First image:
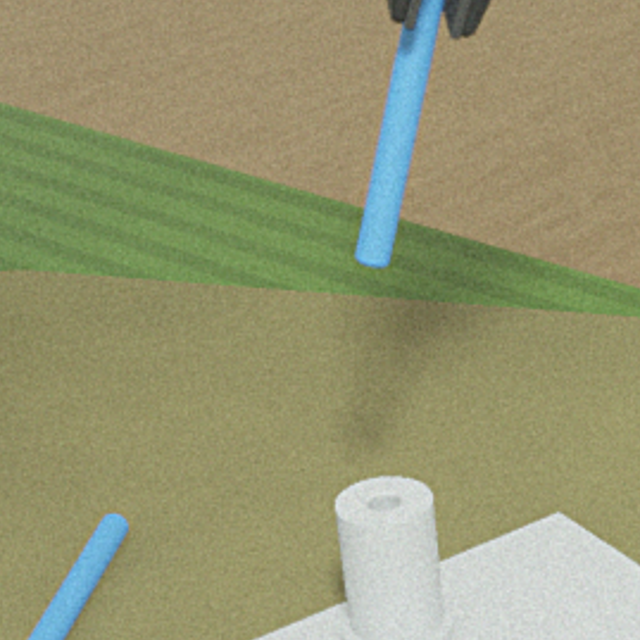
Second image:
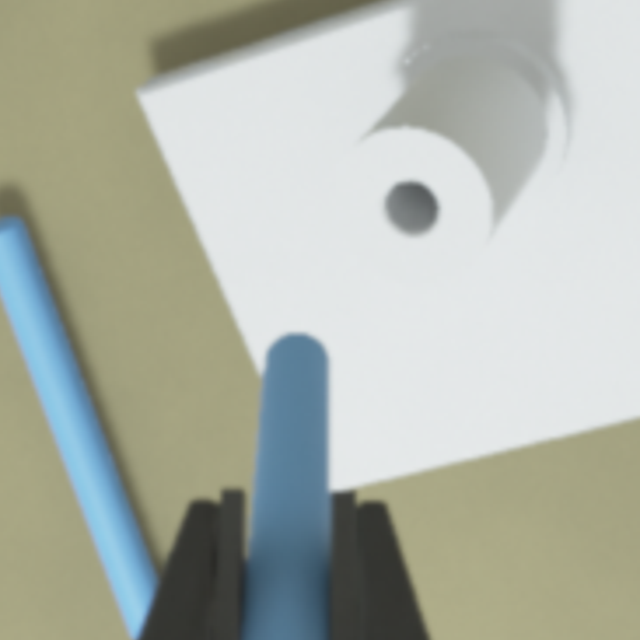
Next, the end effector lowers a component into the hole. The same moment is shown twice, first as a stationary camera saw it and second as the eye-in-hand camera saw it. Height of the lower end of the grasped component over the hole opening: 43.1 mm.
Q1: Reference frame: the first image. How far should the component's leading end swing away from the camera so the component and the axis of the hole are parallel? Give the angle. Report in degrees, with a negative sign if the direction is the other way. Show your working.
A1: If it were straight, the component would be seen about 67° from end-on
It's seen about 75° from end-on
Its rear end leans 75 - 67 = 8° away from the camera, so its leading end points towards the camera
Answer: 8
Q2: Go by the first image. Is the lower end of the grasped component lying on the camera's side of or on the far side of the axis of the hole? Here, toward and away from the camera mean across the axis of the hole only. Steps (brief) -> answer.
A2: The first image: leading end at (371, 263), hole at (383, 501)
The second image: leading end at (297, 360), hole at (411, 207)
Let g be the gap along the axis, d the offset away from the first image's camera, and s the offset to the right in the first image
s ≈ 2.3 mm
In the first image it looks 38.8 mm out along the axis: 0.86 g + 0.5 d = 38.8
In the second image it looks 16.1 mm out along the axis: 0.45 g - 0.78 d - 0.43 s = 16.1
Solving: g = 43.3 mm, d = 3.1 mm
Answer: Far side
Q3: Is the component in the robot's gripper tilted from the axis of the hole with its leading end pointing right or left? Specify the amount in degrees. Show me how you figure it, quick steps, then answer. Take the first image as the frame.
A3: Leading end at (371, 263)
30 mm back along its center line: (409, 81)
If it were straight, that would be at (352, 84)
The difference has a component of 57.3 px right
At about 6.42 px/mm, that's 57.3 / 6.42 = 8.9 mm
Its rear end leans asin(8.9 / 30) = 17° that way, so its leading end points left
Answer: Left, 17 degrees
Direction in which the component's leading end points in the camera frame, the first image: [-0.23, 0.90, 0.37]
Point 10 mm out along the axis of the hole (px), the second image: (382, 243)
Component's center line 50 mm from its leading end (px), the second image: (286, 625)
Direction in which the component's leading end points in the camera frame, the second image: [-0.02, -0.29, 0.96]
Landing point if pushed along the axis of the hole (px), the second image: (435, 184)
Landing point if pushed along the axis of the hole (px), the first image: (395, 491)
